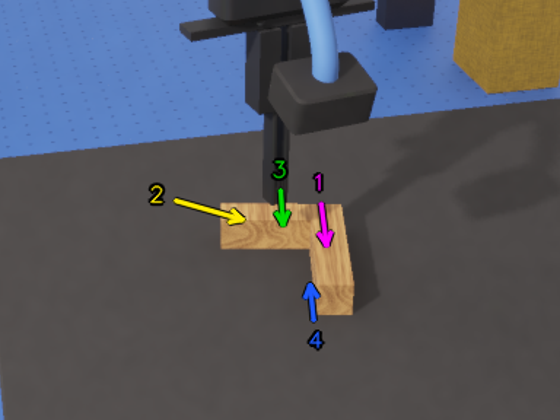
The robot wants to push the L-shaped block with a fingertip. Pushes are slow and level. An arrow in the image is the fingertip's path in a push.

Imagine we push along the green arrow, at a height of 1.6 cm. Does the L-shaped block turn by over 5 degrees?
Yes
